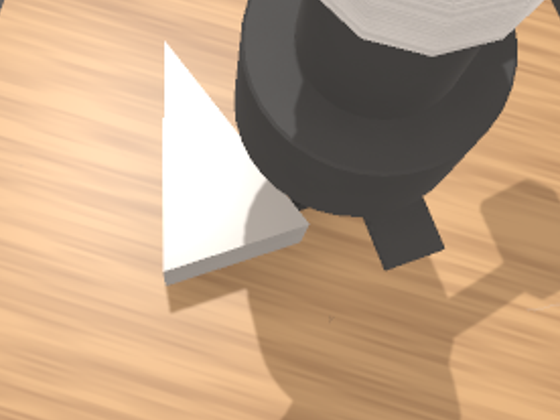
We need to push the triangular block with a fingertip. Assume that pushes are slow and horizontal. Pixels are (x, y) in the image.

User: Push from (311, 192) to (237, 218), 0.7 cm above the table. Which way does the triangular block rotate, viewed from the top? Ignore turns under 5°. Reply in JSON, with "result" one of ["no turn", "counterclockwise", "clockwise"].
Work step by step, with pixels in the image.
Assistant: In the image, it goes mostly left.
The center of mass is at (210, 187). Projected to the push's height, it's at (210, 194).
The push's line passes below the center of mass.
Pushing left, below the center of mass, turns it clockwise.
Answer: {"result": "clockwise"}
